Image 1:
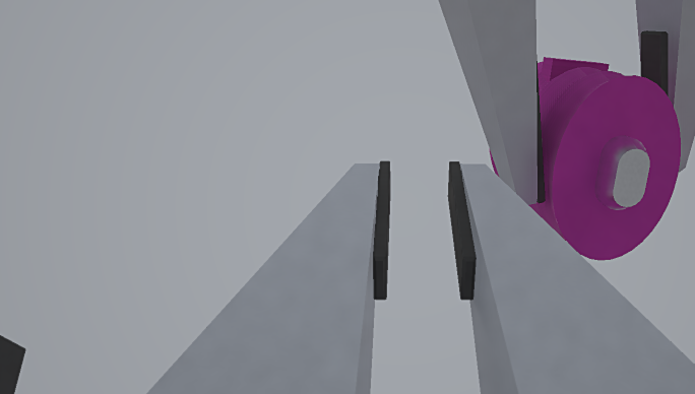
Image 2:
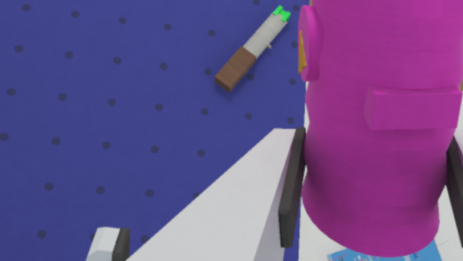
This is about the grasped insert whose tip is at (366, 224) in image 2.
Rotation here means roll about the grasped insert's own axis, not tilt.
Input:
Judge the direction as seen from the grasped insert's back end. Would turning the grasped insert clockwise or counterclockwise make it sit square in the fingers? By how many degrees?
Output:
clockwise, 13°
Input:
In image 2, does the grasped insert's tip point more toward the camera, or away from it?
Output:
away
